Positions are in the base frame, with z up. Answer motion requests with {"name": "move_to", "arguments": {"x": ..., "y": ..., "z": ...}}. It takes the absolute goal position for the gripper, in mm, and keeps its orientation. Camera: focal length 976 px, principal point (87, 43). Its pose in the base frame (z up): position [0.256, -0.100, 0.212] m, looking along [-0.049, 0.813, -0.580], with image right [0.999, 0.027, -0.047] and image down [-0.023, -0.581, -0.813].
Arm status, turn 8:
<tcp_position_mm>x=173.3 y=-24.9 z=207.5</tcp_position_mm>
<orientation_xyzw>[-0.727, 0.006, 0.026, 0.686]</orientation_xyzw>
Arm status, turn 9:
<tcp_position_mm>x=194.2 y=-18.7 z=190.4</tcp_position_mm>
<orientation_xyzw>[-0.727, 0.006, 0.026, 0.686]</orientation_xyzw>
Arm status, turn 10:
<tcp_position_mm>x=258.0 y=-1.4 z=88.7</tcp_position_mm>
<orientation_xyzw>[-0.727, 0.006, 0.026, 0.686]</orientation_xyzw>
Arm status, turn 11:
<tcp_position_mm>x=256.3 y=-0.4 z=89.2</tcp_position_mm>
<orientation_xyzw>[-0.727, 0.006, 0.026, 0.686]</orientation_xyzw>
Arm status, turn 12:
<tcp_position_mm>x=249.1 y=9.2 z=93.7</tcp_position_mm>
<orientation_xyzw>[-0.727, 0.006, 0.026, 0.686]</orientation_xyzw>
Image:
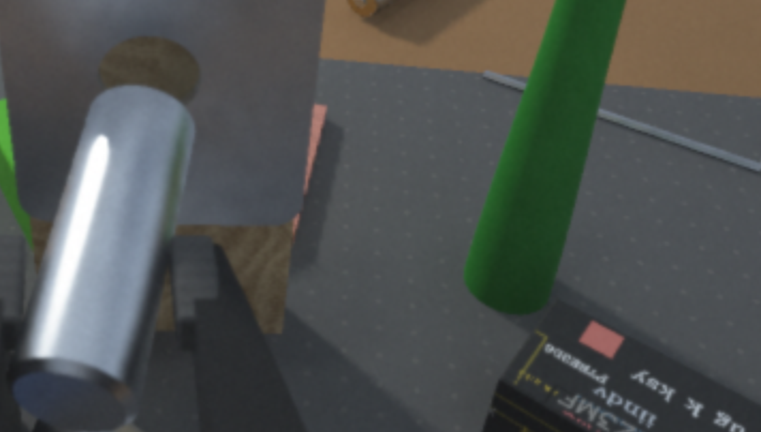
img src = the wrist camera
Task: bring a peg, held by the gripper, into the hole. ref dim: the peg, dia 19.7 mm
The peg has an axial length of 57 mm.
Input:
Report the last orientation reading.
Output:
[-0.727, 0.006, 0.026, 0.686]

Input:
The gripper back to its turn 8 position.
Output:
{"name": "move_to", "arguments": {"x": 173.3, "y": -24.9, "z": 207.5}}

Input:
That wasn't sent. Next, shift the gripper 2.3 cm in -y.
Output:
{"name": "move_to", "arguments": {"x": 249.1, "y": -13.8, "z": 93.7}}

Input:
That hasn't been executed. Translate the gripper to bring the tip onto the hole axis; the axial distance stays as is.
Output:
{"name": "move_to", "arguments": {"x": 249.9, "y": 9.2, "z": 93.7}}
